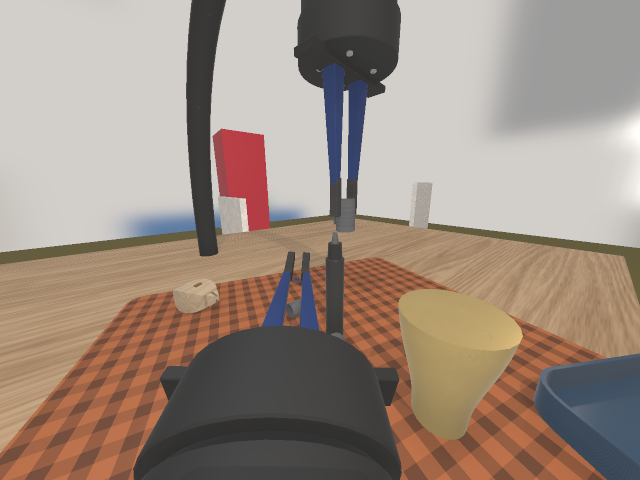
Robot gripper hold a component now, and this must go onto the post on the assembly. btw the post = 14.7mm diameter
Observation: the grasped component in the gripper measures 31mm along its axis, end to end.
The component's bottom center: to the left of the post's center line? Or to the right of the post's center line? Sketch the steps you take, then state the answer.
Bottom at [345, 230], post at [335, 232]
Gap along the axis ≈ 0.4 mm
Pushed straight on, it lands at [345, 230]
Its miss has a component of 10.2 px to the right
Scale that way ≈ 1.04 px/mm
Offset = 10.2 / 1.04 = 9.8 mm
So: right
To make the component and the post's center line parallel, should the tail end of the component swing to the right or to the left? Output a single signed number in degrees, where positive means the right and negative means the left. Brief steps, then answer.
Bottom at [345, 230]
30 mm back along its center line: [345, 199]
If it were straight, that would be at [345, 199]
The difference has a component of 0.5 px to the left
At about 1.06 px/mm, that's 0.5 / 1.06 = 0.5 mm
Its tail end leans asin(0.5 / 30) = 1° that way, so its bottom points to the right
So: +1
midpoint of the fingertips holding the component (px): [343, 215]
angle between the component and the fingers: 2 degrees
